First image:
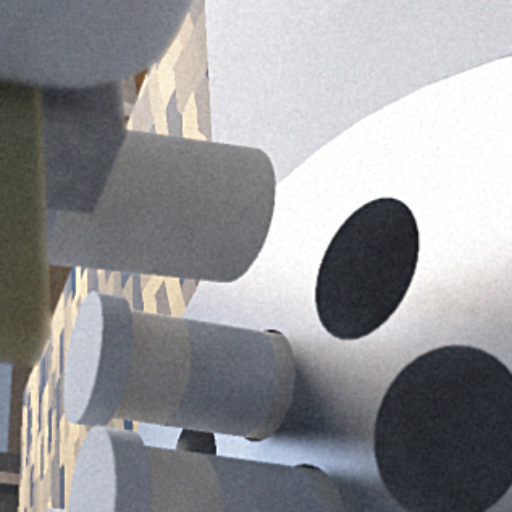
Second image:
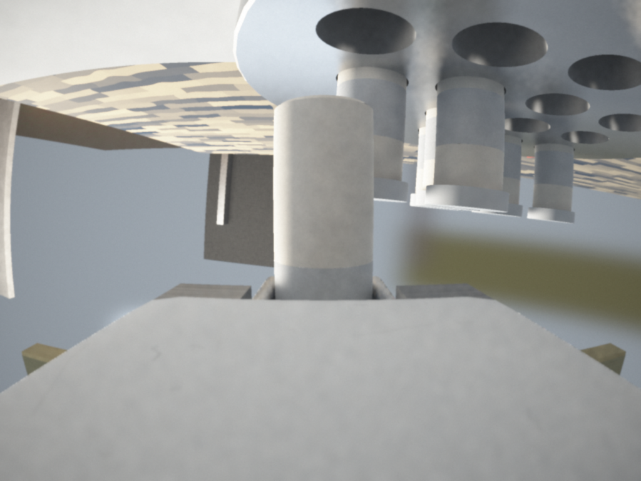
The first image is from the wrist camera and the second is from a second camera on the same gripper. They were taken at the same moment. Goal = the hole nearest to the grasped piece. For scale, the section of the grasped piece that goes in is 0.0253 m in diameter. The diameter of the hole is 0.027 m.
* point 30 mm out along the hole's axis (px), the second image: (359, 139)
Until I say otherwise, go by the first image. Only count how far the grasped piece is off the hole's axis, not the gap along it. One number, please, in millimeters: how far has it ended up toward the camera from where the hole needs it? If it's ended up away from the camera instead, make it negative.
-8 mm
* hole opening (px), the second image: (365, 33)
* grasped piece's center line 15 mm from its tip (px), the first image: (168, 208)
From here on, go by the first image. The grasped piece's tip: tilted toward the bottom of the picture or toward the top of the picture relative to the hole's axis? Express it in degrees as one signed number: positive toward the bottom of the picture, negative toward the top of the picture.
-3.4
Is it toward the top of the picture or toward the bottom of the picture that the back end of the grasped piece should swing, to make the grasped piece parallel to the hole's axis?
up
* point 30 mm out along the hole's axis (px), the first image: (212, 242)
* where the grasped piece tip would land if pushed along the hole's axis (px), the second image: (329, 34)
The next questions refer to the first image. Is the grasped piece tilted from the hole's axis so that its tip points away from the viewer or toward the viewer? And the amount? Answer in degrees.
2.8° away
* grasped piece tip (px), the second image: (323, 108)
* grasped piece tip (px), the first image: (241, 217)
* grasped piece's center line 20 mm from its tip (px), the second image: (323, 184)
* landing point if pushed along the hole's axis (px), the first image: (344, 237)
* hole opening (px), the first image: (361, 269)
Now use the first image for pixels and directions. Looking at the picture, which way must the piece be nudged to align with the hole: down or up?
Down
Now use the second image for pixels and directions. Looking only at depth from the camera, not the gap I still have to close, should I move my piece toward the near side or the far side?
Toward the near side.
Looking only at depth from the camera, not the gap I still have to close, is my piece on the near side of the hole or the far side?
It's on the far side.
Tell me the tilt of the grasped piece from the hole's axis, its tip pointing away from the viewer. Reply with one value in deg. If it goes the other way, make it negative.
-0.6
